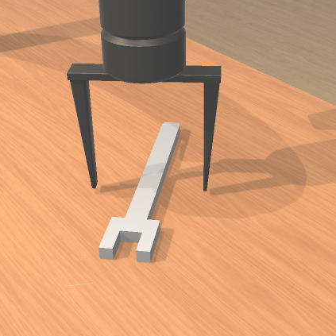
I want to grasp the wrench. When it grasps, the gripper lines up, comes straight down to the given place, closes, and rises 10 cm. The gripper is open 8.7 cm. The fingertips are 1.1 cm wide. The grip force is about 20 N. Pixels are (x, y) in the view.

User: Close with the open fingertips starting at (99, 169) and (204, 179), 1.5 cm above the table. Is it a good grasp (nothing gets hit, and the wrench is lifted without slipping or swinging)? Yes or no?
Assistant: No
